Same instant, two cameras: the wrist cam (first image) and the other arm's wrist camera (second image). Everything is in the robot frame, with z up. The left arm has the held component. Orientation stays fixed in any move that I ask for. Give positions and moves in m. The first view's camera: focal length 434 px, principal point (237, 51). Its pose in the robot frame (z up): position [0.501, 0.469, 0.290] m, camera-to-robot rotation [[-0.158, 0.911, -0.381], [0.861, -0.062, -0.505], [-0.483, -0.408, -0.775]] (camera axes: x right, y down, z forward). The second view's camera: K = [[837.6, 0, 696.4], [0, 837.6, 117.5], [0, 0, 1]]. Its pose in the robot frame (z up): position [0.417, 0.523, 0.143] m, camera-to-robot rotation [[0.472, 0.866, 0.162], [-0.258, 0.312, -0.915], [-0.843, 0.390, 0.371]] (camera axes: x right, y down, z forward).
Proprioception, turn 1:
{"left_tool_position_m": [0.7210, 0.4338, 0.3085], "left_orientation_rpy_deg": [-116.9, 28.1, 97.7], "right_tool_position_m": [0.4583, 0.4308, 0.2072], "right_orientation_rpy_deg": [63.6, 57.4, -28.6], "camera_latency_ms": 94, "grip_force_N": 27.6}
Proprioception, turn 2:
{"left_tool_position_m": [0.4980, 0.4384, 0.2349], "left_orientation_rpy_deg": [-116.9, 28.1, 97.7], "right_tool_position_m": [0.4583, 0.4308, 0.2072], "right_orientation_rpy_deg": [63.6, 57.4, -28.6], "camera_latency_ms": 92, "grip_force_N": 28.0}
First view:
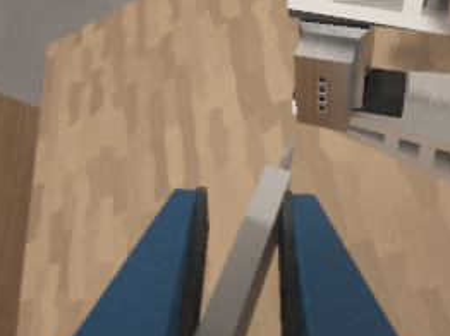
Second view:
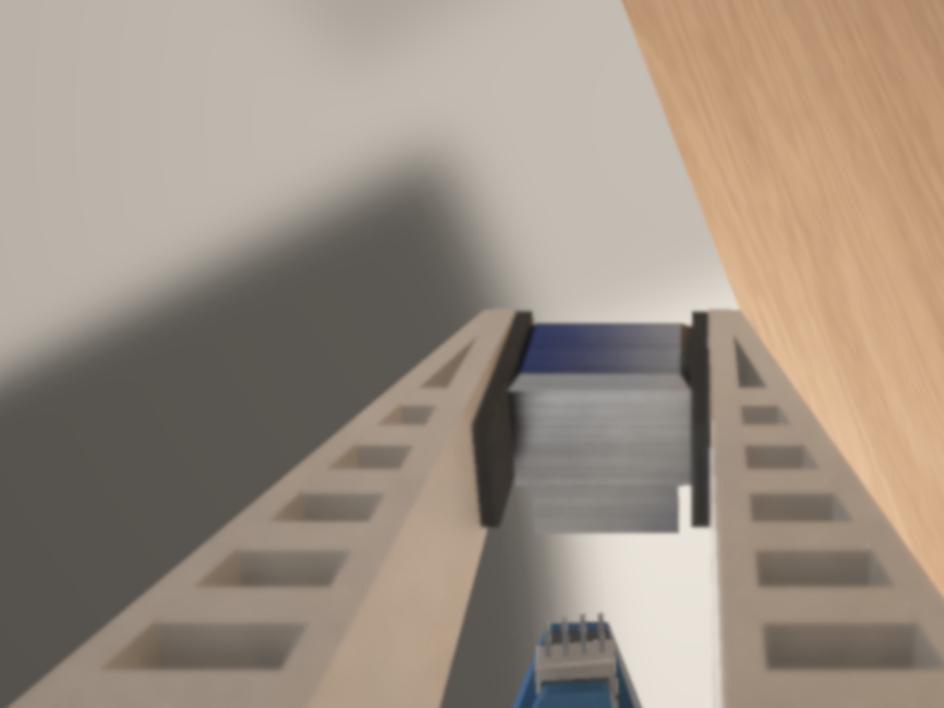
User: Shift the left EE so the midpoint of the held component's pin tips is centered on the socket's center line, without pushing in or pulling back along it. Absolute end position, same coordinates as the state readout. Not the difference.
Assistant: [0.5008, 0.4368, 0.2298]
